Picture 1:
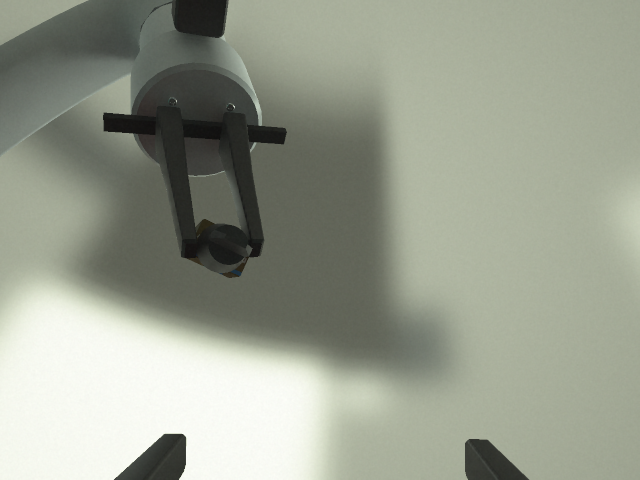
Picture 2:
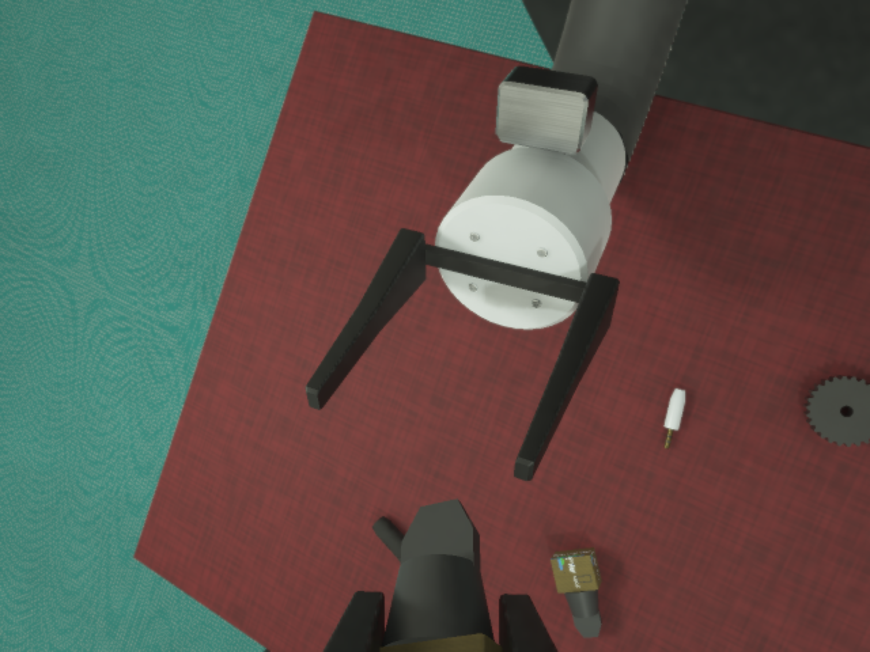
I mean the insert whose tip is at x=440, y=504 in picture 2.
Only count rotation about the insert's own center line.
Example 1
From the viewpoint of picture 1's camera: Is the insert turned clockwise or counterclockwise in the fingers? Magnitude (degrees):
26 deg clockwise
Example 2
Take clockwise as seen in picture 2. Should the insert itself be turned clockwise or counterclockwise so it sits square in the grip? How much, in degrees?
26 deg clockwise
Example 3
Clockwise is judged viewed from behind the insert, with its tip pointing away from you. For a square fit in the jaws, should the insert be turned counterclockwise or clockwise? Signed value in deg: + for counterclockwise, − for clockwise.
-26
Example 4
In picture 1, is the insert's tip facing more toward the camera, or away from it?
toward
